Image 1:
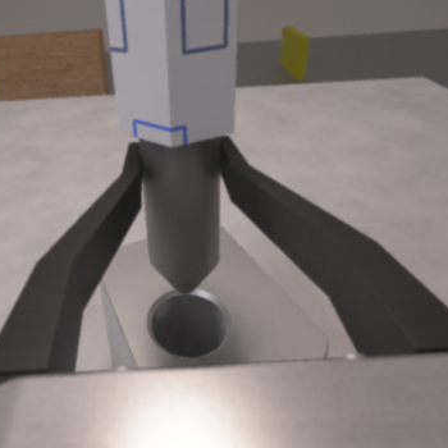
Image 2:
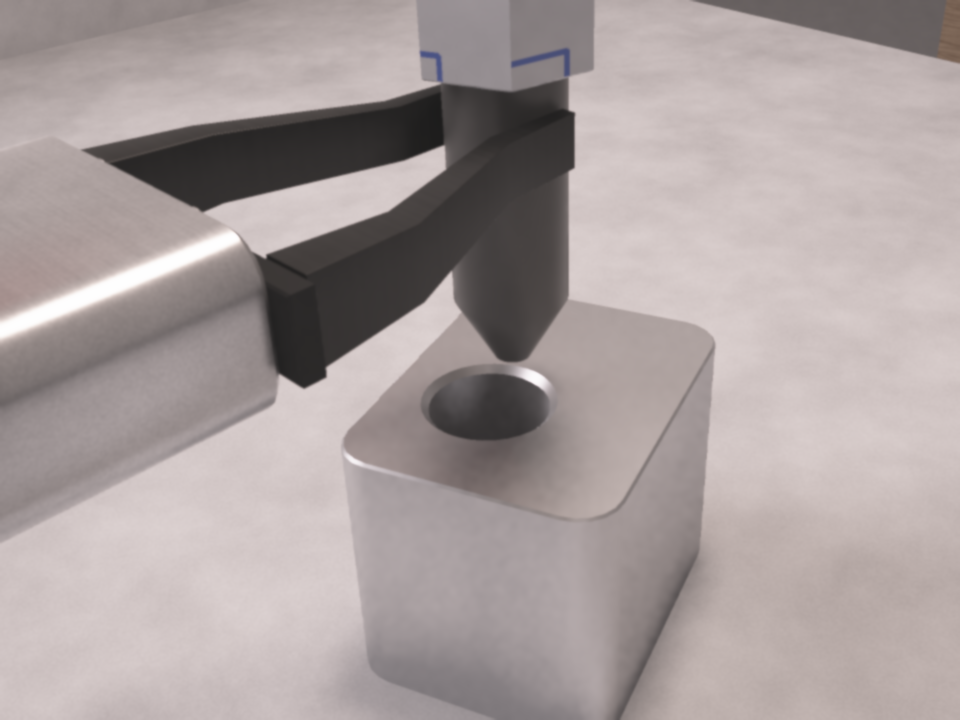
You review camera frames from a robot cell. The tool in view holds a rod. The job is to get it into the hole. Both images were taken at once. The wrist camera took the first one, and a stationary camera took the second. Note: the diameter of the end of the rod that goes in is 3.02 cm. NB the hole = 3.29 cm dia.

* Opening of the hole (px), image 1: (188, 320)
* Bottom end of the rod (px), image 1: (185, 285)
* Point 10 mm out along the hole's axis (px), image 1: (187, 303)
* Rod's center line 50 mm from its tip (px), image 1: (181, 190)
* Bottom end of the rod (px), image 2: (512, 352)
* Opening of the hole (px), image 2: (489, 400)
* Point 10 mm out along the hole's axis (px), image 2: (487, 368)
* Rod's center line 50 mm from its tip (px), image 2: (507, 180)
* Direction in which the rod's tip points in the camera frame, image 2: [0.04, 0.85, 0.53]
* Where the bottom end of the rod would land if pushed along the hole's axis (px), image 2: (513, 385)
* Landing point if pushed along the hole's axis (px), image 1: (185, 302)
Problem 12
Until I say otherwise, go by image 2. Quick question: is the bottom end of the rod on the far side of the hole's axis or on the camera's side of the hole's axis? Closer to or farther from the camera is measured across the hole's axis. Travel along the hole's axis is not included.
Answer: Far side
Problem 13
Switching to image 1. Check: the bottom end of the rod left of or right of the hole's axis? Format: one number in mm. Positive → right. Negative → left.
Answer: -1
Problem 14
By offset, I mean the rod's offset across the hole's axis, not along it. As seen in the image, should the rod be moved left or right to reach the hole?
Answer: Right
